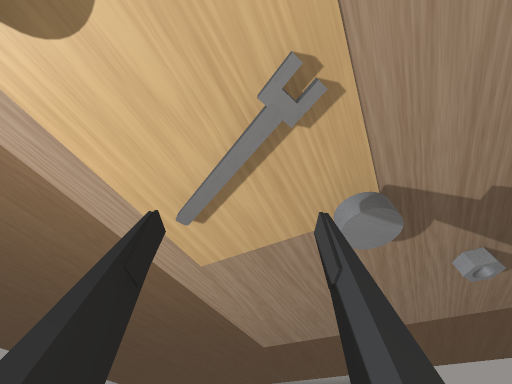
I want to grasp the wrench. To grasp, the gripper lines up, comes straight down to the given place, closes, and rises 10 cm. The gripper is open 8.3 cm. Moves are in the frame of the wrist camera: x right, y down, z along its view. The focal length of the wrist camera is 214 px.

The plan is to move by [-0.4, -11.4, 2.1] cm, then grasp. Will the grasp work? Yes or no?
No

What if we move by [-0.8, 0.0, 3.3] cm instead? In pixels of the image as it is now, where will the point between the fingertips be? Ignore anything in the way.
[231, 215]

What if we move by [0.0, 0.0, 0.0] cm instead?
[239, 222]

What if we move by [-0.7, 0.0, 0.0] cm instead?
[225, 221]

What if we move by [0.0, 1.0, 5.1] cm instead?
[244, 225]

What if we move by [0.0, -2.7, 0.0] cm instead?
[239, 172]

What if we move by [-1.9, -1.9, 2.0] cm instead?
[211, 186]

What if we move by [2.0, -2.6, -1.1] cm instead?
[277, 172]
